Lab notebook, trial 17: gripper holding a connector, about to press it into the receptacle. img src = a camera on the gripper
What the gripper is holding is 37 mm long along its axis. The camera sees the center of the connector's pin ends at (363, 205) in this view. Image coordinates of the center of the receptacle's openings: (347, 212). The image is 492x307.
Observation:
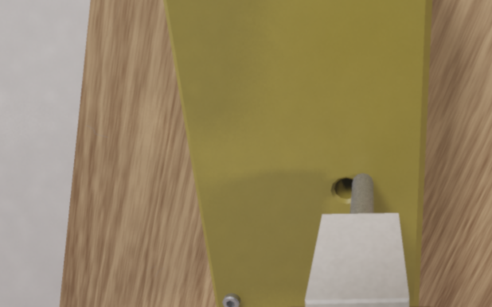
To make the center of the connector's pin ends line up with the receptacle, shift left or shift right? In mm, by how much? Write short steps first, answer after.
Tip at (363, 205), receptacle at (347, 212)
Gap along the axis ≈ 0.6 mm
Pushed straight in, it lands at (363, 203)
Its miss has a component of 15.3 px right
Scale that way ≈ 4.22 px/mm
Offset = 15.3 / 4.22 = 3.6 mm
So: 3.6 mm left
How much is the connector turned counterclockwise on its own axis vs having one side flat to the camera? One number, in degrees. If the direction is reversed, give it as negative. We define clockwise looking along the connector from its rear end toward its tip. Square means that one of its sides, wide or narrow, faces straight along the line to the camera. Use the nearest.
2
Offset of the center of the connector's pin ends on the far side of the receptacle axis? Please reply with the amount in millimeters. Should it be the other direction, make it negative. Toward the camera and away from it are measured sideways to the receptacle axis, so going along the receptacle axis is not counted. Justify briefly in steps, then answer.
Tip at (363, 205), receptacle at (347, 212)
Gap along the axis ≈ 0.6 mm
Pushed straight in, it lands at (363, 203)
Its miss has a component of 9.7 px to the near side
Scale that way ≈ 3.55 px/mm
Offset = 9.7 / 3.55 = 2.7 mm
So: -2.7
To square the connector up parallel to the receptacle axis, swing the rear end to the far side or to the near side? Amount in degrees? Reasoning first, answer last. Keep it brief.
Tip at (363, 205)
20 mm back along its center line: (361, 273)
If it were straight, that would be at (358, 278)
The difference has a component of 4.9 px to the near side
At about 4.37 px/mm, that's 4.9 / 4.37 = 1.1 mm
Its rear end leans asin(1.1 / 20) = 3° that way, so its tip points to the far side
So: 3 degrees to the far side
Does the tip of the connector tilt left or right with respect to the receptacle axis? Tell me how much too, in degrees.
1 degree left
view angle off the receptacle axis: 39 degrees
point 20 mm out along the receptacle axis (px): (338, 285)
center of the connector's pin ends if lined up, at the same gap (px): (346, 213)
